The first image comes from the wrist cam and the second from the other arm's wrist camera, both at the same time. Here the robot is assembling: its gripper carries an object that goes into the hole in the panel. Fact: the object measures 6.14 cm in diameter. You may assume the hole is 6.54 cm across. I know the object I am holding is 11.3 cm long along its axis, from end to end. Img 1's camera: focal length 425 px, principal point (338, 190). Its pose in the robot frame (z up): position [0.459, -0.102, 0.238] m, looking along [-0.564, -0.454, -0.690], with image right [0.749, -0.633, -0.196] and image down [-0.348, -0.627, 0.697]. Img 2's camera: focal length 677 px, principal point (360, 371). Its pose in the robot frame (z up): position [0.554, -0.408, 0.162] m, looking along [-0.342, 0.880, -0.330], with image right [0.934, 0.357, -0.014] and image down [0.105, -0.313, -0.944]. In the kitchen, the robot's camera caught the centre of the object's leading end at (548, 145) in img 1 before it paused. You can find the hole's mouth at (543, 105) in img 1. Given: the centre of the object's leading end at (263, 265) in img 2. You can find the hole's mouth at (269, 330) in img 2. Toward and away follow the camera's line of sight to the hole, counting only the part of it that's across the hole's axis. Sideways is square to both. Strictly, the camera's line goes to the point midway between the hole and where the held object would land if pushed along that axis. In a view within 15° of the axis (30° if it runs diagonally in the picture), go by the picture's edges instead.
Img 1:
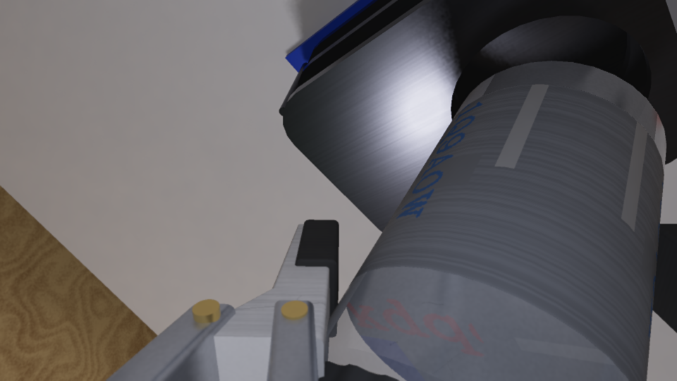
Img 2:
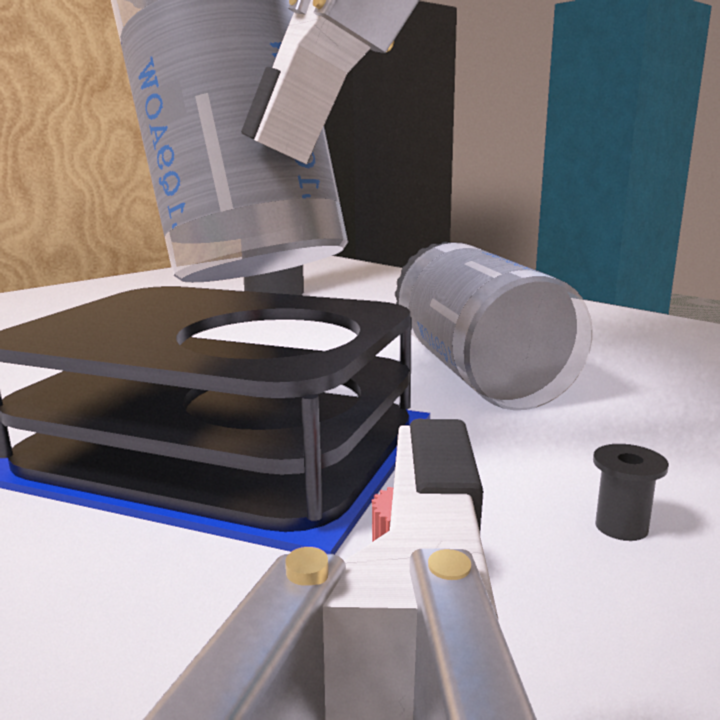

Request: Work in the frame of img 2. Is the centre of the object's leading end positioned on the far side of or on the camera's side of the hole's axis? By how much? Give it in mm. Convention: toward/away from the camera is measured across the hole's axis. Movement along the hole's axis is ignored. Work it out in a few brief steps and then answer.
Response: Img 2: leading end at (263, 265), hole at (269, 330)
Img 1: leading end at (548, 145), hole at (543, 105)
Let g be the gap along the axis, d the offset away from img 2's camera, and s the offset to the right in img 2
s ≈ -0.8 mm
In img 2 it looks 23.0 mm out along the axis: 0.96 g + 0.27 d = 23.0
In img 1 it looks 13.1 mm out along the axis: 0.57 g - 0.62 d - 0.54 s = 13.1
Solving: g = 23.6 mm, d = 1.3 mm
Answer: Far side, 1.3 mm

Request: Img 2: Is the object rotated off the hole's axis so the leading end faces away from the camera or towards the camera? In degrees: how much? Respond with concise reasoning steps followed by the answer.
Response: If it were straight, the object would be seen about 80° from end-on
It's seen about 96° from end-on
Its tail end leans 96 - 80 = 16° away from the camera, so its leading end points towards the camera
Answer: Towards, 16°

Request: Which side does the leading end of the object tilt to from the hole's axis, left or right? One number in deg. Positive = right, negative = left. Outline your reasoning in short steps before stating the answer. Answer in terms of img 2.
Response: Leading end at (263, 265)
50 mm back along its center line: (232, 122)
If it were straight, that would be at (253, 113)
The difference has a component of 23.0 px left
At about 3.01 px/mm, that's 23.0 / 3.01 = 7.6 mm
Its tail end leans asin(7.6 / 50) = 9° that way, so its leading end points right
Answer: +9
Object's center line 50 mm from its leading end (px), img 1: (507, 259)
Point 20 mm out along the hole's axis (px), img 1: (551, 139)
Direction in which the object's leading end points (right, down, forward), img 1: [0.50, -0.65, 0.58]
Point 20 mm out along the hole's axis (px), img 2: (266, 275)
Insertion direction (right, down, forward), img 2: [0.01, 0.94, 0.33]
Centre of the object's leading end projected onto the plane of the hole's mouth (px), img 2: (267, 329)
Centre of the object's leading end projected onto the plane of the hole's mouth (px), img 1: (538, 105)

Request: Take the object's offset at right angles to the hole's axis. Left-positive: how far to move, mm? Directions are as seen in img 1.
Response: -1.5 mm
